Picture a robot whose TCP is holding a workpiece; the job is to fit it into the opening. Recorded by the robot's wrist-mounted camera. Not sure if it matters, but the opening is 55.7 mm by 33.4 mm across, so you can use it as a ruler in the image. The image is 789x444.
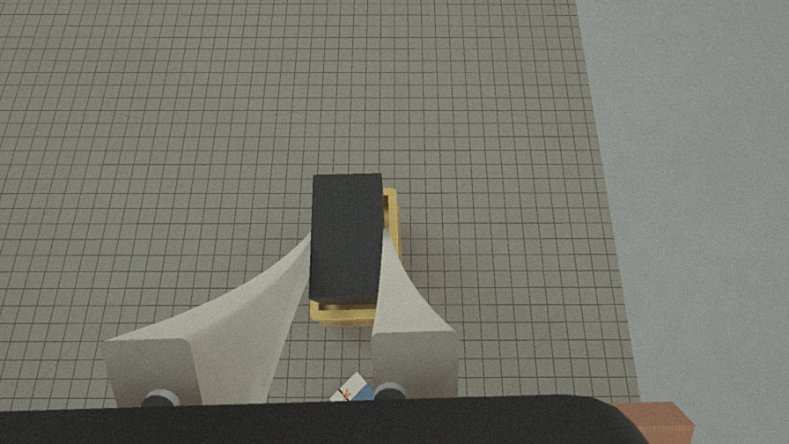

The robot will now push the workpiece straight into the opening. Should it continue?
Yes. It's lined up and straight, so push it straight in.

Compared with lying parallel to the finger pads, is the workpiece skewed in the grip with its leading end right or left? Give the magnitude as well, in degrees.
0°
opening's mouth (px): (354, 250)
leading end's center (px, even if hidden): (355, 250)
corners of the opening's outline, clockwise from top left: (321, 196), (388, 194), (390, 308), (318, 310)
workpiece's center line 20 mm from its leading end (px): (350, 240)
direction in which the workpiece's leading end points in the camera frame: [0.00, 0.28, 0.96]
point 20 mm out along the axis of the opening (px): (350, 240)

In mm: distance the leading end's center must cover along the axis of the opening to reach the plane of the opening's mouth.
Can't tell exactly when looking along the axis: roughly 0 to 10 mm. A side view would help.
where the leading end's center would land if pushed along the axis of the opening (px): (355, 250)
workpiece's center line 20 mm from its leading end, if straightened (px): (350, 240)
